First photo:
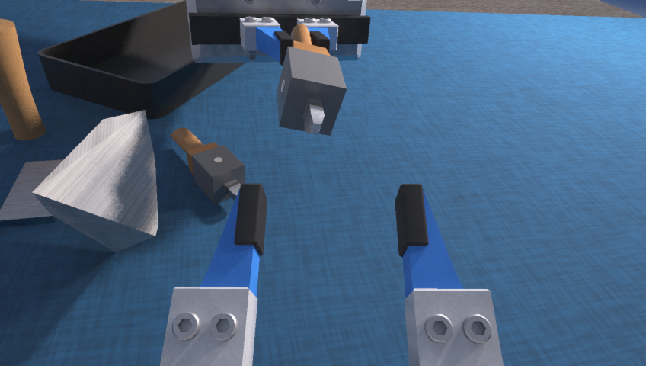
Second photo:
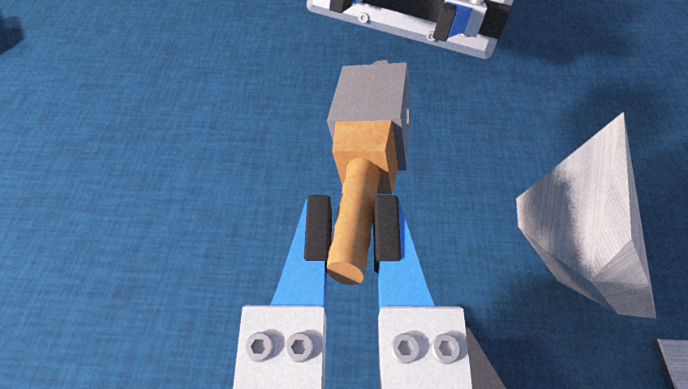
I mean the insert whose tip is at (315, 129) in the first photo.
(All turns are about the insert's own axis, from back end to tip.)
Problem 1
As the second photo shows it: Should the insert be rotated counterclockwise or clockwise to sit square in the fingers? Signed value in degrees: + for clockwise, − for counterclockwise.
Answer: +10
